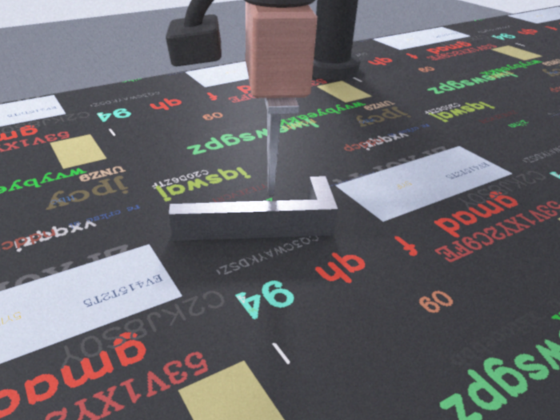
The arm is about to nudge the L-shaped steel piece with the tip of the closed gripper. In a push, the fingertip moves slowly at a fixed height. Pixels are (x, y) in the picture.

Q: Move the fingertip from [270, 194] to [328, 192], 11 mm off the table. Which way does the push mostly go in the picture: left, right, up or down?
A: right

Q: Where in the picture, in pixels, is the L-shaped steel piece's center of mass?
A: [268, 215]

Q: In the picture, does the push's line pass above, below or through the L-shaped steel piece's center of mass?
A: Above it

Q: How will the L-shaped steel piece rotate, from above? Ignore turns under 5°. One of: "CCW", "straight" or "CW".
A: CW
